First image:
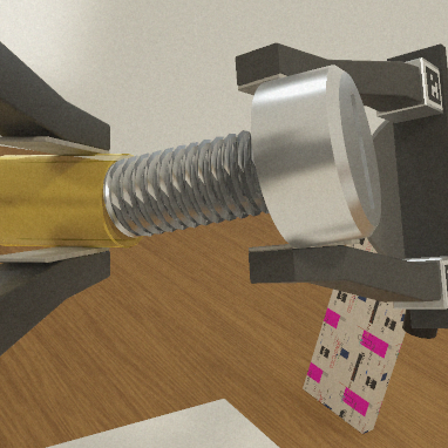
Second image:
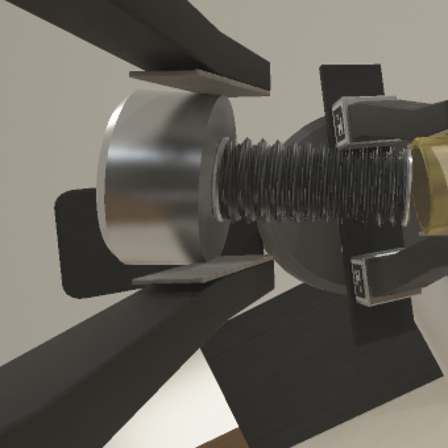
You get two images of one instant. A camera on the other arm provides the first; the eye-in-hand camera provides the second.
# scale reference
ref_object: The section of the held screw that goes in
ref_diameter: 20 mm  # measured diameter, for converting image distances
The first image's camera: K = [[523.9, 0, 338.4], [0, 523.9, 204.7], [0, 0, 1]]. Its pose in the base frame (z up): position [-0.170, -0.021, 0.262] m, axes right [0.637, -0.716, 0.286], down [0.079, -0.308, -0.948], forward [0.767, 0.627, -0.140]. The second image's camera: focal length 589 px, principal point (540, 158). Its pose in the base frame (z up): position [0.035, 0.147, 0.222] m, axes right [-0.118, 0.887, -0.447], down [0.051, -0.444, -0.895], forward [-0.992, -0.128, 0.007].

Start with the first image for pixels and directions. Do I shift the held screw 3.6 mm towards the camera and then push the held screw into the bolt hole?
Not yet. That move goes the wrong way. Swing the held screw's tail end 10 degrees down in the image and 5 degrees away from the camera, pivoting on its tip. Move the held screw 3.6 mm away from the camera. Then slide it straight in.
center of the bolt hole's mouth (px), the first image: (129, 200)
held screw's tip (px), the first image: (128, 199)
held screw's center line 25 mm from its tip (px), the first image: (220, 179)
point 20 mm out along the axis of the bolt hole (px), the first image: (204, 200)
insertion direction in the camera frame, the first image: [-0.99, 0.00, 0.16]
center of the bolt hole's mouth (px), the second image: (420, 186)
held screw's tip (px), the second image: (409, 187)
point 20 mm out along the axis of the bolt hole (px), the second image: (333, 198)
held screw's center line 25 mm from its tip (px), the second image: (300, 182)
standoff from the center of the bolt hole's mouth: 1.9 mm
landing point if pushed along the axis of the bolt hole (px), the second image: (417, 186)
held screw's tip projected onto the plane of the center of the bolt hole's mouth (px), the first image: (121, 199)

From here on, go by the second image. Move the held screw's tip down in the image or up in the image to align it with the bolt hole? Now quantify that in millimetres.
0.2 mm down
